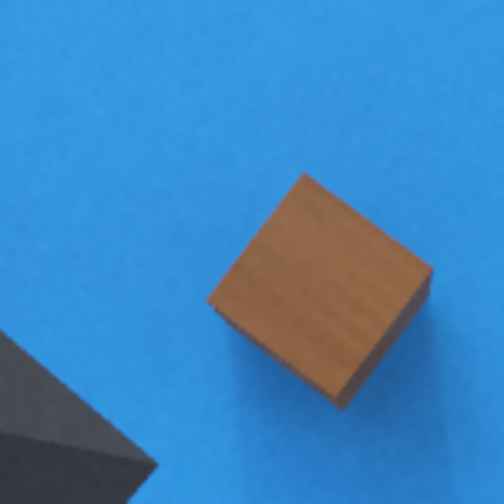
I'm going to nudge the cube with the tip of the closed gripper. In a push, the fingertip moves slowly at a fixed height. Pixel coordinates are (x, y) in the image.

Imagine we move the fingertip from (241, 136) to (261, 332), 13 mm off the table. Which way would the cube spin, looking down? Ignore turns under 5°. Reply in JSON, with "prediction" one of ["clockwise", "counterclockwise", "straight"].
{"prediction": "counterclockwise"}
